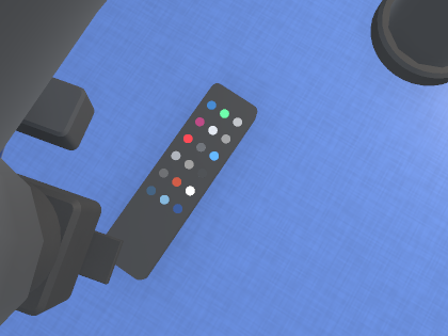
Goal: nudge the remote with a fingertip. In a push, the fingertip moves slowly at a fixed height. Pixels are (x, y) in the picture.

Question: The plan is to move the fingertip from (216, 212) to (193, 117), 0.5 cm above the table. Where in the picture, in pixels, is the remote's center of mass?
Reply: (180, 179)

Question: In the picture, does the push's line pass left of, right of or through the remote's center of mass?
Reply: Right of it

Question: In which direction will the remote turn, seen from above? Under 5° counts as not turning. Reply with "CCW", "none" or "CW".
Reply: CCW
